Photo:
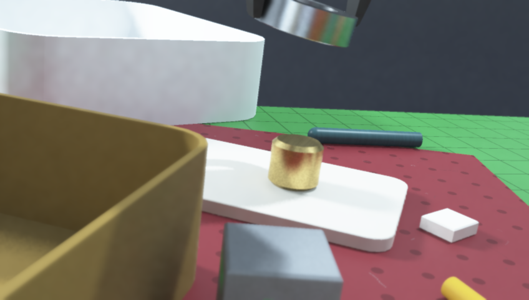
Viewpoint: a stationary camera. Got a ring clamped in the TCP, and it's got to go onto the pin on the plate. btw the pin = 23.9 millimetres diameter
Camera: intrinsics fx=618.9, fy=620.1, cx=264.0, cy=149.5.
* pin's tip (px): (298, 140)
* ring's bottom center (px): (300, 30)
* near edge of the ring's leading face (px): (299, 36)
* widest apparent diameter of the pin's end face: 43 px
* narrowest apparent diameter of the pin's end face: 12 px
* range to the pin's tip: 28.3 cm
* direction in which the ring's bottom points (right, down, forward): [-0.29, 0.91, 0.30]
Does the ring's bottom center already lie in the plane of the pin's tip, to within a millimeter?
no
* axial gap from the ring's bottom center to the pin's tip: 47.8 mm
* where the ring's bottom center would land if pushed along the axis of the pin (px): (286, 132)
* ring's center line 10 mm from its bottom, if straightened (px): (303, 8)
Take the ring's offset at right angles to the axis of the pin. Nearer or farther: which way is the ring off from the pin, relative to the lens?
Farther
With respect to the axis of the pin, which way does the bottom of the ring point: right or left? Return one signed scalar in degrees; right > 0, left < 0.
-10
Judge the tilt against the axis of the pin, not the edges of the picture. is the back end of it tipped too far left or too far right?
right
